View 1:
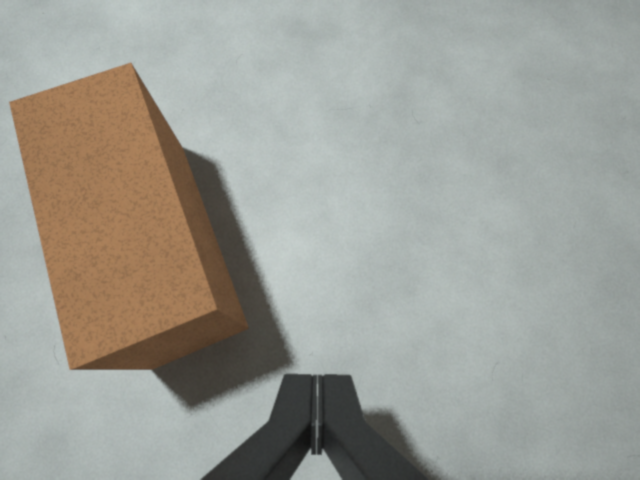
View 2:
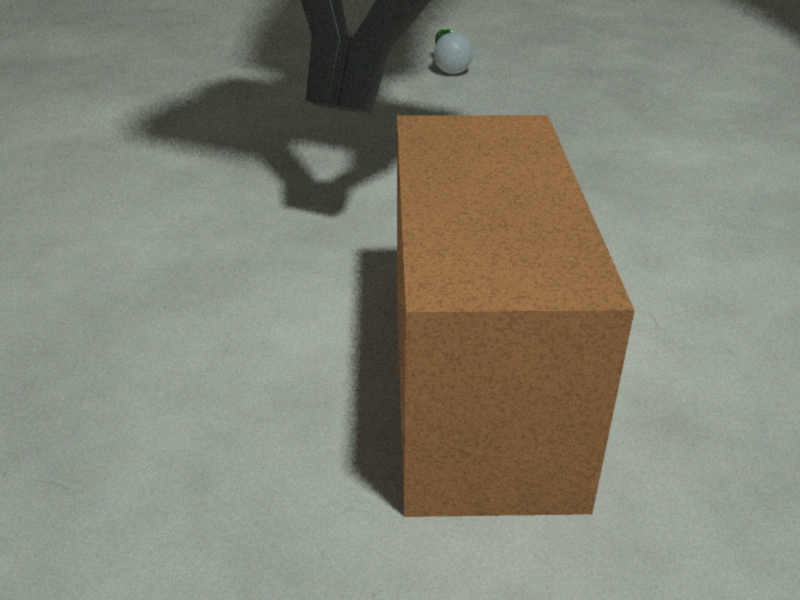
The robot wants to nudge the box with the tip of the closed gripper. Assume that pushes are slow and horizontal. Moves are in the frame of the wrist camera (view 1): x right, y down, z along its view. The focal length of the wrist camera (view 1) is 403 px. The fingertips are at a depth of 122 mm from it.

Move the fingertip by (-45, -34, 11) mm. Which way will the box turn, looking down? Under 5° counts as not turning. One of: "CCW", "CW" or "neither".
neither

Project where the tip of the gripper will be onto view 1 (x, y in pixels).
(181, 271)
